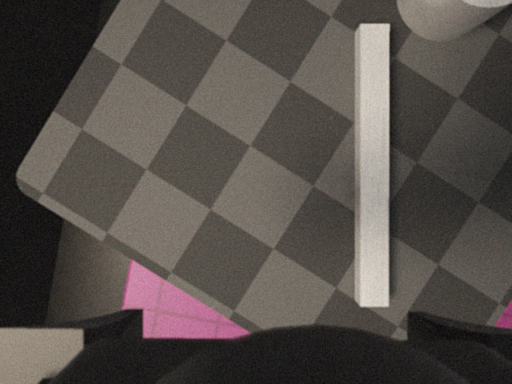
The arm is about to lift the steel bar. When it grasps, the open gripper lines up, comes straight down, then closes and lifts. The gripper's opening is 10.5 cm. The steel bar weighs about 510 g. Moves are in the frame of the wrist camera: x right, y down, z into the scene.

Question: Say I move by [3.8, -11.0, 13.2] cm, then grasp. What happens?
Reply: It swings in the fingers, since they grip too far from its center of mass.

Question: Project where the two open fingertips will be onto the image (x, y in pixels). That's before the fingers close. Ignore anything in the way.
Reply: [247, 115] and [387, 117]

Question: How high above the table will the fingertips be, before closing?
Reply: 0.6 cm

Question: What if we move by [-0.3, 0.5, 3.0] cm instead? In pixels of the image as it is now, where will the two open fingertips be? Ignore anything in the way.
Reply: [156, 312] and [375, 315]

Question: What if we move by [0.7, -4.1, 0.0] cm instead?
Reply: [160, 222] and [423, 226]
